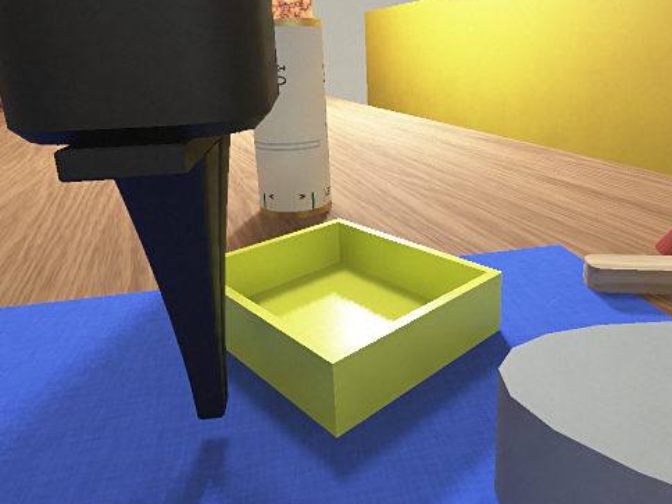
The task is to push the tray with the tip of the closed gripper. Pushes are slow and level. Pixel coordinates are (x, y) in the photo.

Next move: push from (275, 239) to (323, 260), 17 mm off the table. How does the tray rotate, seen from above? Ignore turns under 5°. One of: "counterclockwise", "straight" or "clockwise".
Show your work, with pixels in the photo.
In the photo, it goes mostly right.
The center of mass is at (338, 306). Projected to the push's height, it's at (337, 289).
The push's line passes above the center of mass.
Pushing right, above the center of mass, turns it clockwise.
Answer: clockwise
